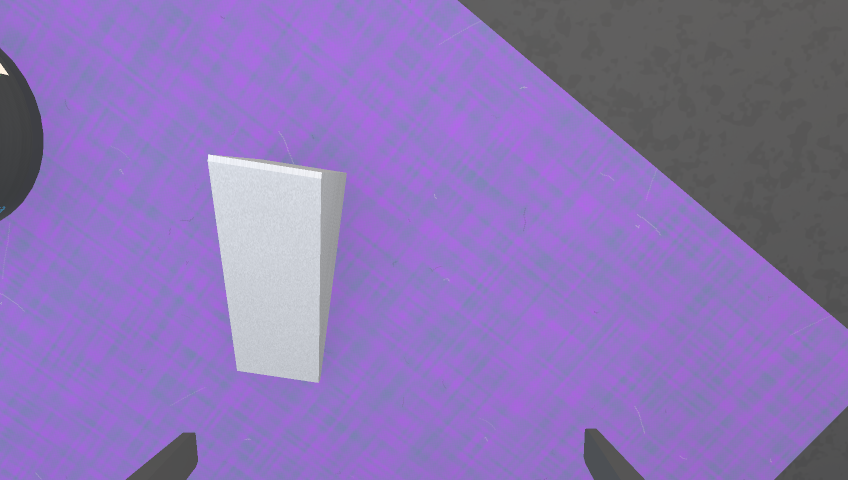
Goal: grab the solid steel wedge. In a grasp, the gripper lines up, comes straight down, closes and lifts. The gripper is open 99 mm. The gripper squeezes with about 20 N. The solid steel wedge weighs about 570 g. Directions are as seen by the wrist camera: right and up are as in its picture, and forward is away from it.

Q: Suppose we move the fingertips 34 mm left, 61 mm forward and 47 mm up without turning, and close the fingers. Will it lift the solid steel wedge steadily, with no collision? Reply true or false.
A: true

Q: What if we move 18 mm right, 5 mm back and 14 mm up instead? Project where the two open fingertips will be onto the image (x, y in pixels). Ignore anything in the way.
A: [258, 398] and [665, 394]

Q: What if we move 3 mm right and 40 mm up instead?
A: [210, 289] and [597, 285]
